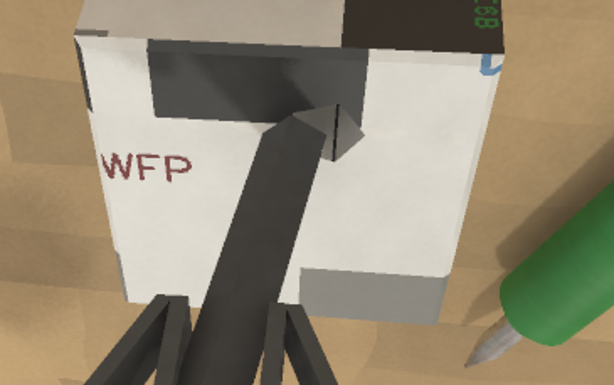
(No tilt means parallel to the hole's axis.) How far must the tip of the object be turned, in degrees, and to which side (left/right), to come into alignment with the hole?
8 degrees, left

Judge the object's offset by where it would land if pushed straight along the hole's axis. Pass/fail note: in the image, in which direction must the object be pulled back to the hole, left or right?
Right

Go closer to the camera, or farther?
Closer.

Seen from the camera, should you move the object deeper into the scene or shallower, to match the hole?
Shallower

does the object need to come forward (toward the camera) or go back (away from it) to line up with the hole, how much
forward, 1 mm

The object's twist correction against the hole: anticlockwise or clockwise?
The twist correction is clockwise.

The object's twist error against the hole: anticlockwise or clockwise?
The twist error is anticlockwise.

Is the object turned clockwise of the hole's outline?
No.
